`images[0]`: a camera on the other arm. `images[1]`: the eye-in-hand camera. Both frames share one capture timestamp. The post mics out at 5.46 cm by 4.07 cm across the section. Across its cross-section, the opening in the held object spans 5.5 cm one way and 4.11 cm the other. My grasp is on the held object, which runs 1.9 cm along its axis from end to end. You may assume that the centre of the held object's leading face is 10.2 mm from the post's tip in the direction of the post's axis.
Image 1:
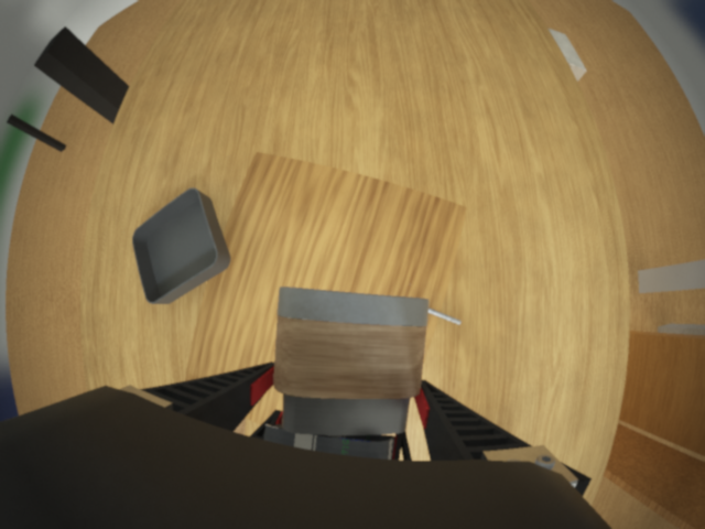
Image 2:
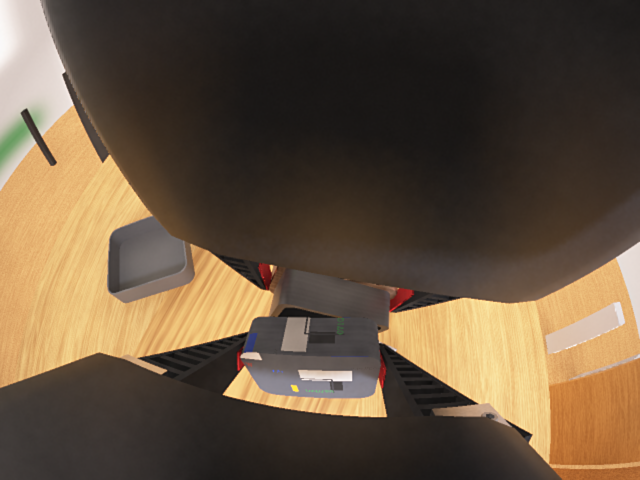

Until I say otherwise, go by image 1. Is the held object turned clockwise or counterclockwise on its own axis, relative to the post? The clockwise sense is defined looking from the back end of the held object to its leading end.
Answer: Counterclockwise
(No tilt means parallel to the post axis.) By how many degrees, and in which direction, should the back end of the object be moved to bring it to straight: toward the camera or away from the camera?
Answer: 22°, away from the camera
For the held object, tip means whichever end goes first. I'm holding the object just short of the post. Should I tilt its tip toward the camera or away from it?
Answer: Toward the camera.
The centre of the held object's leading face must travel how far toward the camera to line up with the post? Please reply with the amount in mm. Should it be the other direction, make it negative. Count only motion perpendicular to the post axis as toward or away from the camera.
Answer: 1.3
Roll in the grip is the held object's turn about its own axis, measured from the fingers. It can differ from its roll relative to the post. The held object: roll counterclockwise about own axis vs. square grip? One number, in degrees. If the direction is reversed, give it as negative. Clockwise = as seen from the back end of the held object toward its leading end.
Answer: 5
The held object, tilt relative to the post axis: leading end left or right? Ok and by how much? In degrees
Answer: Right, 2°
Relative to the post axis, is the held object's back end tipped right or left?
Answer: Left
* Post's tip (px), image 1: (341, 416)
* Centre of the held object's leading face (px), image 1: (333, 433)
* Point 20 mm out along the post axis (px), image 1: (339, 450)
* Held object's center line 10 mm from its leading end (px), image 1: (332, 452)
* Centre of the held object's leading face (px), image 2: (315, 345)
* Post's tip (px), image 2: (325, 326)
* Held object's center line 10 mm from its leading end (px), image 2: (314, 362)
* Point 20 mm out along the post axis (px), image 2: (319, 365)
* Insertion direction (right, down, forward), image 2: [0.13, -0.83, 0.54]
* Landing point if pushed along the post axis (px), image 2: (318, 325)
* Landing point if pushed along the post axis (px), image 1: (335, 414)
